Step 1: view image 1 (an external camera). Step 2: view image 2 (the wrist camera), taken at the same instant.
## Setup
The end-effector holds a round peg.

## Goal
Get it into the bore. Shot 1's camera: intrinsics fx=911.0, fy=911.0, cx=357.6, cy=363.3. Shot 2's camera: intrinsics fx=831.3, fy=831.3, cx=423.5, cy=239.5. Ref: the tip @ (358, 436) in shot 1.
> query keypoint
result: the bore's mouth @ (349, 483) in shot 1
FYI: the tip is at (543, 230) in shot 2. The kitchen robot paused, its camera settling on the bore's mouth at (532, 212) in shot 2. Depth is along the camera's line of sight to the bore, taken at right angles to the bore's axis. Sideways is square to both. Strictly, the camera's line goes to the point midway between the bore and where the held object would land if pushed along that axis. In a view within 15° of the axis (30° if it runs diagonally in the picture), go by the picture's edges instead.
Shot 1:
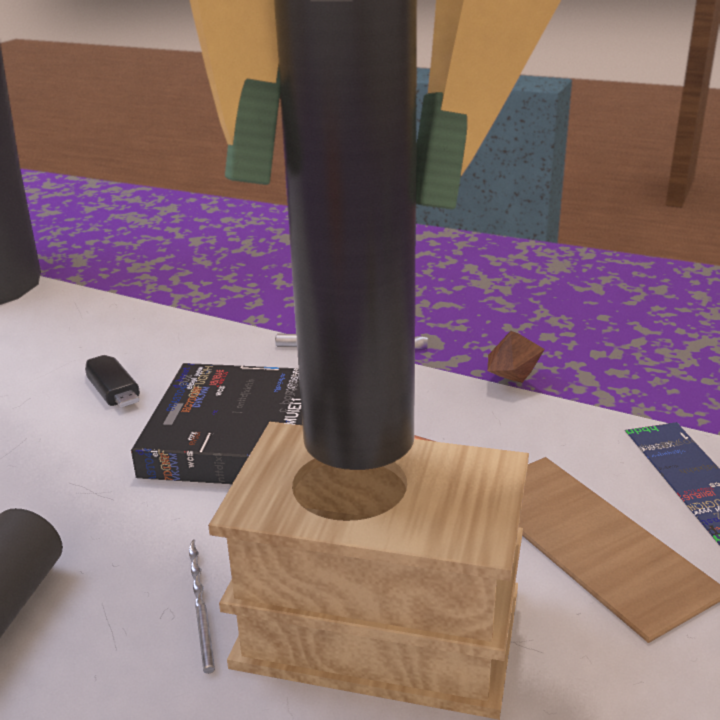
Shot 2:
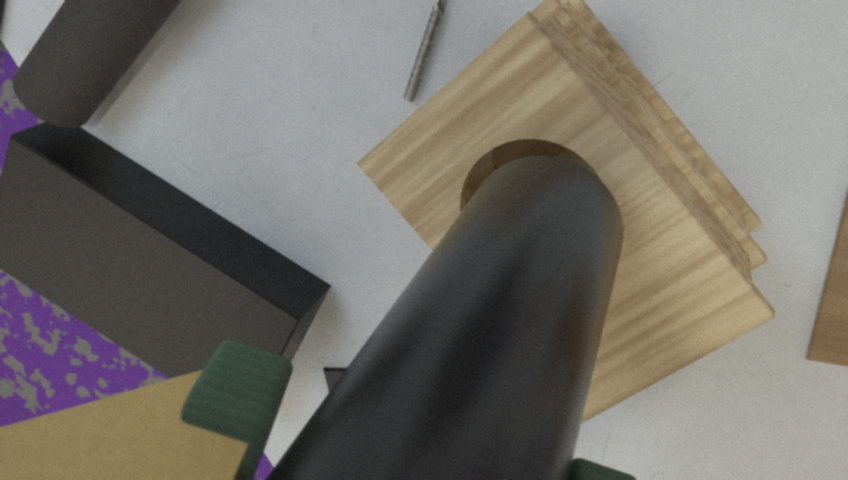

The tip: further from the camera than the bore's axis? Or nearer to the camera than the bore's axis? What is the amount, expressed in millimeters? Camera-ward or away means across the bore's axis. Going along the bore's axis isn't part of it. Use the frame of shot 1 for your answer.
Further, 3.5 mm
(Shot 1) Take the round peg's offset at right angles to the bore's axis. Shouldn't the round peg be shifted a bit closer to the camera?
Yes
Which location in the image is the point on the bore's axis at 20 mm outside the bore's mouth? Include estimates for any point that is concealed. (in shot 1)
(347, 419)
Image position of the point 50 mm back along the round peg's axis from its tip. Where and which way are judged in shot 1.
(353, 255)
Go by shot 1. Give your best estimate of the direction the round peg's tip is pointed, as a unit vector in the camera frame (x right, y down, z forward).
[0.03, 0.87, 0.50]
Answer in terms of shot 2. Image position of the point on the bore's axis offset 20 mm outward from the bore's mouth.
(512, 252)
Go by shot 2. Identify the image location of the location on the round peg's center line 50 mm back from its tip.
(477, 374)
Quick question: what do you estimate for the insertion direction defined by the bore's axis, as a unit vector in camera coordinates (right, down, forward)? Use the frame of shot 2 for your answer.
[0.30, -0.38, 0.87]
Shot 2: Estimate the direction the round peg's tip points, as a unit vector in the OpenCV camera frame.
[0.30, -0.38, 0.87]
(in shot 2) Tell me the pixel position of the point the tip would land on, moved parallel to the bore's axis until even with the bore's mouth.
(554, 207)
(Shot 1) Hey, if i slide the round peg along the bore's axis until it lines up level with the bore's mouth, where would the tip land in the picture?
(360, 474)
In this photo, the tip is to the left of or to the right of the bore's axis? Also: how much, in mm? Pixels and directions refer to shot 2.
Right, 3.4 mm
